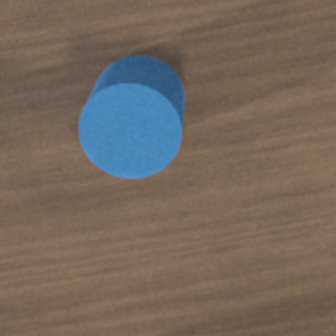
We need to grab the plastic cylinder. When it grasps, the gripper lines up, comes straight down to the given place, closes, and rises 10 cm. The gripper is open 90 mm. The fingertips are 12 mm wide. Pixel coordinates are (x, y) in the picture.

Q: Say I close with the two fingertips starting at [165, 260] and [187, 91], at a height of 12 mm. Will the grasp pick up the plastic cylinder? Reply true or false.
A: false
